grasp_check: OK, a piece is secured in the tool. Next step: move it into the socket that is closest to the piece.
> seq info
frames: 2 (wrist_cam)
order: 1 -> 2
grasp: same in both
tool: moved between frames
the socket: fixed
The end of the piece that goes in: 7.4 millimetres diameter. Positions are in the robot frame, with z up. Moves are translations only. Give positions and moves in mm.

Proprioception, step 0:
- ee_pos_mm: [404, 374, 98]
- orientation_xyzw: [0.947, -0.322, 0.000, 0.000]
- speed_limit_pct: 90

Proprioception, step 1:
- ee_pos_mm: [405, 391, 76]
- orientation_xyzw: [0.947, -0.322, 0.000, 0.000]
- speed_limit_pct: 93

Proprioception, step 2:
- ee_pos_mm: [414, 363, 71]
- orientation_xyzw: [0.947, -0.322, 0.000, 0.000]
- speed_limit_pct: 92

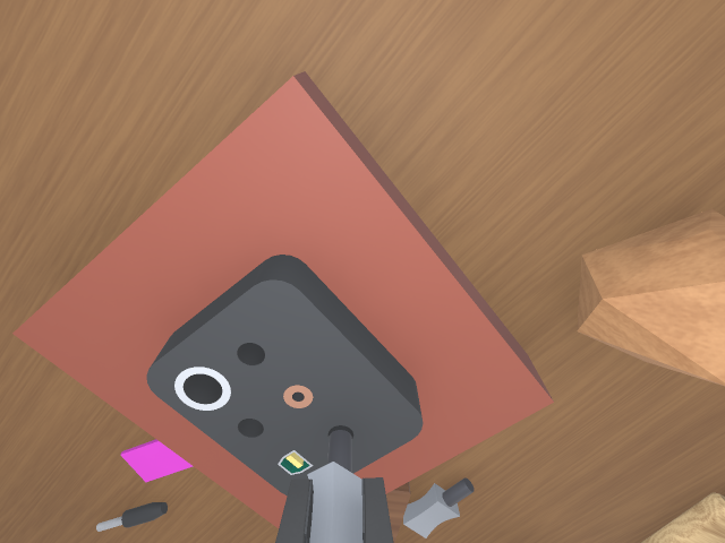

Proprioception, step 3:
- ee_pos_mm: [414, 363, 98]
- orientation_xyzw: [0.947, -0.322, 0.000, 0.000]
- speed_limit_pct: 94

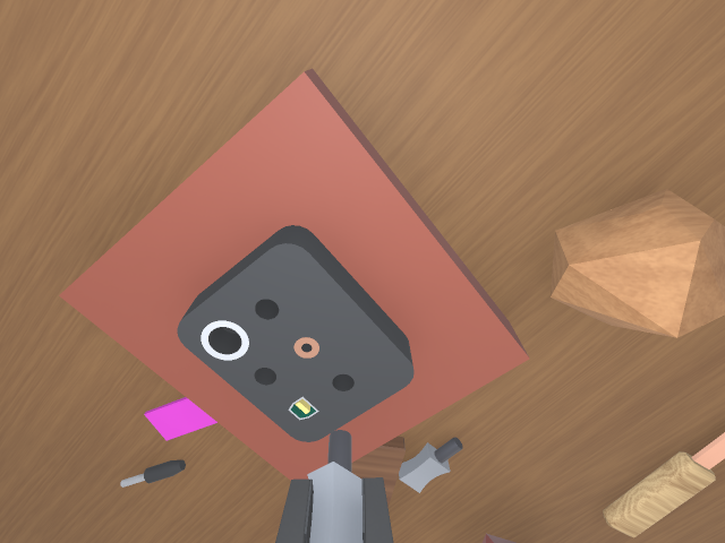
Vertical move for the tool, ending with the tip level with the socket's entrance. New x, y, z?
[414, 363, 68]
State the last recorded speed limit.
94%
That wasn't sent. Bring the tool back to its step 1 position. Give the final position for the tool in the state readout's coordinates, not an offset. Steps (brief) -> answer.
Now at [414, 363, 98]
Move by [-9, 28, -22]
x: 414 - 9 = 405
y: 363 + 28 = 391
z: 98 - 22 = 76
=> [405, 391, 76]
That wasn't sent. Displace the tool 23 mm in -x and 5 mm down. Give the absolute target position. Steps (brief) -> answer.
Now at [414, 363, 98]
Move by [-23, 0, -5]
x: 414 - 23 = 391
y: 363 + 0 = 363
z: 98 - 5 = 93
=> [391, 363, 93]
